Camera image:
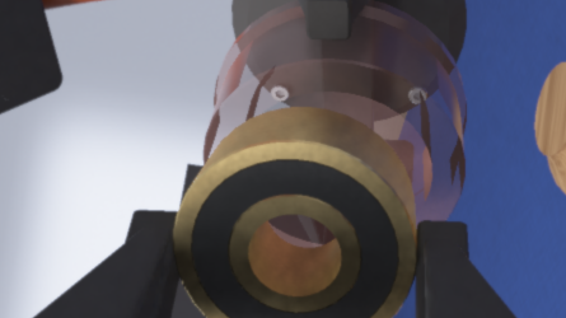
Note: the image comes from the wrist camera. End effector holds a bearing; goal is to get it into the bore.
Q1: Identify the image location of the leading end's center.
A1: (306, 211)

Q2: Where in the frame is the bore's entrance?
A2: (333, 175)

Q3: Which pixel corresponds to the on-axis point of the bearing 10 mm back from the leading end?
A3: (299, 237)

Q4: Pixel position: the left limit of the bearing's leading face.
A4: (199, 195)

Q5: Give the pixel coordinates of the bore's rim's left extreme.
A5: (235, 162)

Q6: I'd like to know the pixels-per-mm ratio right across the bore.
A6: 5.1

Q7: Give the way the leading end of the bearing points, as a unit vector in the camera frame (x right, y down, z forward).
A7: [0.03, -0.41, 0.91]

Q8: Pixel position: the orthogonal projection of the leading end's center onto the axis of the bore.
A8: (327, 233)

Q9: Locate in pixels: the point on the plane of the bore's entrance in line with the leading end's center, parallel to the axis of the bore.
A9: (315, 153)

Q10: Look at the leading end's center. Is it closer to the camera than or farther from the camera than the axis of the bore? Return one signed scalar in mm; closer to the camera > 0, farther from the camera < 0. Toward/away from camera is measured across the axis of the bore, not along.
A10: 4.8

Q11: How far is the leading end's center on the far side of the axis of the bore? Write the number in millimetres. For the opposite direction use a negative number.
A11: -4.8

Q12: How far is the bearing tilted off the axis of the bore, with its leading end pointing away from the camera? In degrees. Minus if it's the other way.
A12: 16

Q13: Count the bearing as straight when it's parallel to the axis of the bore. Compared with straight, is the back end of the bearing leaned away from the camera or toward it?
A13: Toward the camera

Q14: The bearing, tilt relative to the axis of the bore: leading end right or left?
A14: right

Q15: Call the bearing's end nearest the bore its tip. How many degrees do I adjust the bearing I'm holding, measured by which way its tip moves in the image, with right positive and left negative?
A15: -2°

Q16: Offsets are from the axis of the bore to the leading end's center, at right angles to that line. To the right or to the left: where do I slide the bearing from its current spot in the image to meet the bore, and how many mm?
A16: To the right, 4.2 mm

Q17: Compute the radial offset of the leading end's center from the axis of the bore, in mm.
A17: 6.4
